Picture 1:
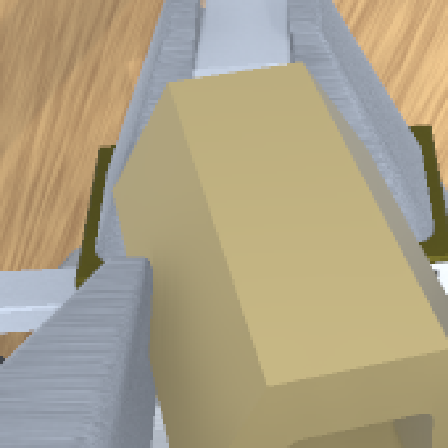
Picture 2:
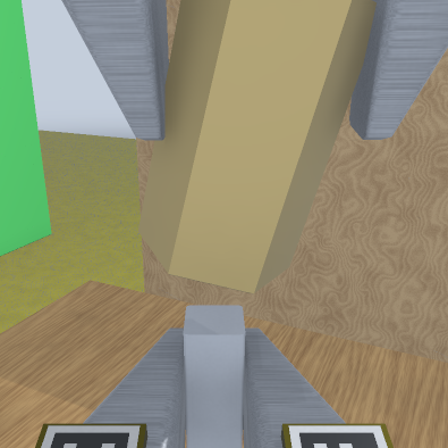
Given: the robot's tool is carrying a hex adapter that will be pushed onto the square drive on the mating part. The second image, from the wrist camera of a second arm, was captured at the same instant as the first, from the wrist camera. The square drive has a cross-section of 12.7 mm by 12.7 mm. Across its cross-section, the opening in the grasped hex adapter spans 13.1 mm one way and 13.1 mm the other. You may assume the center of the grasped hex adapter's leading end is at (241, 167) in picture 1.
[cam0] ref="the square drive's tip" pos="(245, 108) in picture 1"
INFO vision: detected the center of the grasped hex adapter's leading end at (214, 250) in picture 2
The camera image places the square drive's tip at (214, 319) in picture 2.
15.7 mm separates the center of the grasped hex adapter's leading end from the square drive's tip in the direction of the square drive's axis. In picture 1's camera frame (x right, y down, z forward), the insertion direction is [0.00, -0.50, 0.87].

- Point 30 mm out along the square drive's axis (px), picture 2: (214, 180)
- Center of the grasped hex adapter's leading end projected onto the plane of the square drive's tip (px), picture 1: (245, 107)
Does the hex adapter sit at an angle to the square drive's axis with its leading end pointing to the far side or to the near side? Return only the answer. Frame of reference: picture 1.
Near side
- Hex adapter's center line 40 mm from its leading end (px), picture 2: (272, 39)
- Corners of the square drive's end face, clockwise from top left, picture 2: (186, 305), (242, 305), (245, 334), (183, 334)
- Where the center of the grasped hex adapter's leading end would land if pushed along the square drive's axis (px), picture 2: (214, 318)
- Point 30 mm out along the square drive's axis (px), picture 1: (237, 233)
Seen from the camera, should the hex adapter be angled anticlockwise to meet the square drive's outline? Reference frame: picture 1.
Yes
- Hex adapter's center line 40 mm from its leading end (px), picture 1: (332, 405)
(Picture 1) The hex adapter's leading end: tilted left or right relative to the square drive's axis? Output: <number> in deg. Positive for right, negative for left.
-14
